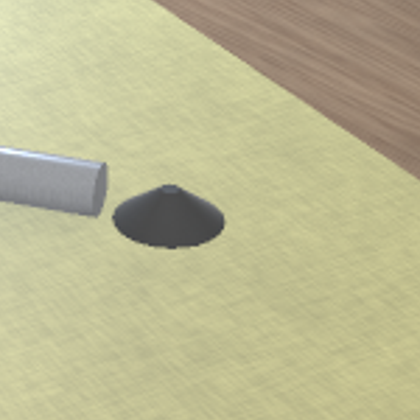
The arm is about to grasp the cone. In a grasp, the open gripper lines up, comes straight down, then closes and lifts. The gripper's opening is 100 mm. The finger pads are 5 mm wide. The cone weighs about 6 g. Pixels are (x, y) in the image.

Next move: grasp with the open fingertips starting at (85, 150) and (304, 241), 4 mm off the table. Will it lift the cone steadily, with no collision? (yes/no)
no
